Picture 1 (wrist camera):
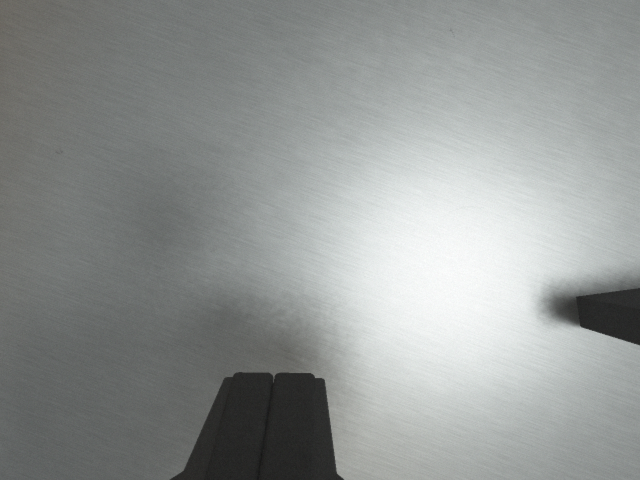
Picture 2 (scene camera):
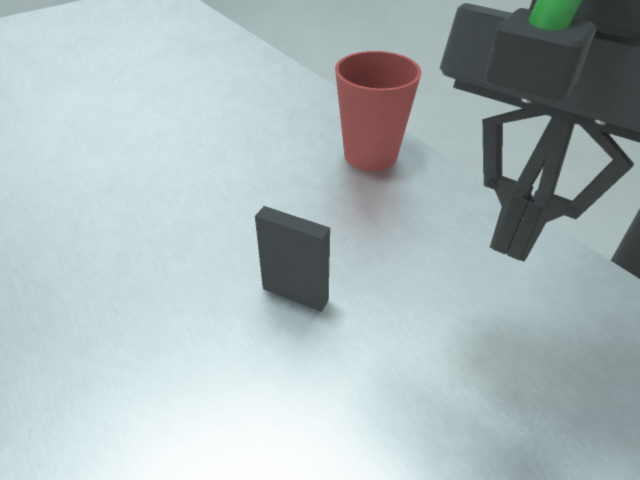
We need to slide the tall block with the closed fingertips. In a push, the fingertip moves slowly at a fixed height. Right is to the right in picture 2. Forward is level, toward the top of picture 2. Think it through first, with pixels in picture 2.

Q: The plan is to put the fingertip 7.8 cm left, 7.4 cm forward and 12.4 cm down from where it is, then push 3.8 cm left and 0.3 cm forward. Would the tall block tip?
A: Center of mass: (293, 260)
Path: (353, 293) to (308, 290)
The push is 0.6 cm up, and the edge of the base is 0.8 cm past the center of mass.
Tipping takes table friction over about 1.3, and most tables have less.
Answer: No
